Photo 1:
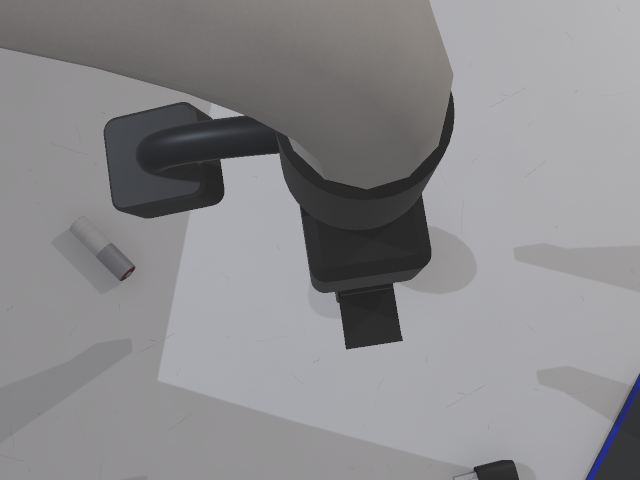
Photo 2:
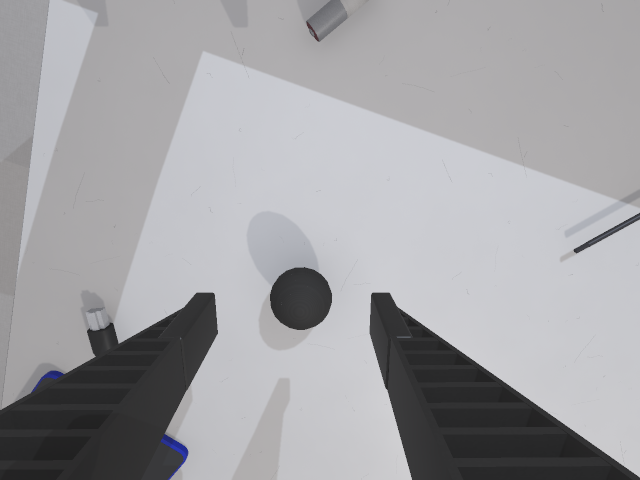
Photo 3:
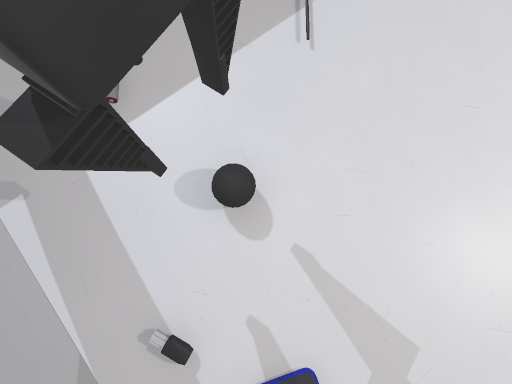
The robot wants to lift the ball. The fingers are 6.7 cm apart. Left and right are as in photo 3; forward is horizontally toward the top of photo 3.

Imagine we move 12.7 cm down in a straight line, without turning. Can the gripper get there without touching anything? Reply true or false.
false
